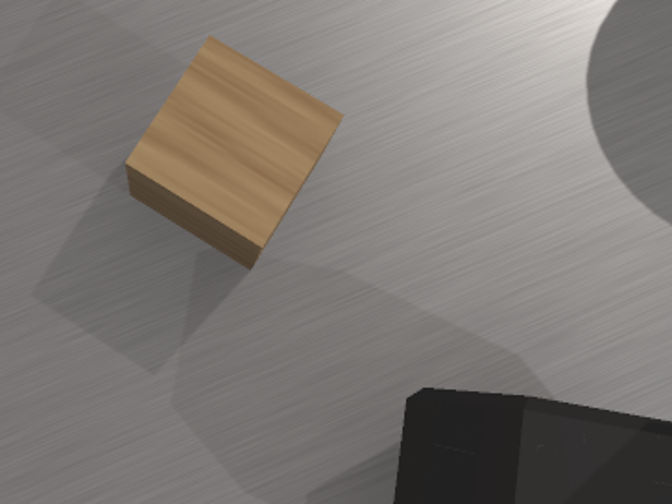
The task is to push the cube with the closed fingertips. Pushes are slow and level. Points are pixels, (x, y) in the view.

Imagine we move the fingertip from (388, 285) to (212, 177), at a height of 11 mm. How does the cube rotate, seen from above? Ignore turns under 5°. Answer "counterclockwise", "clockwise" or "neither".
clockwise
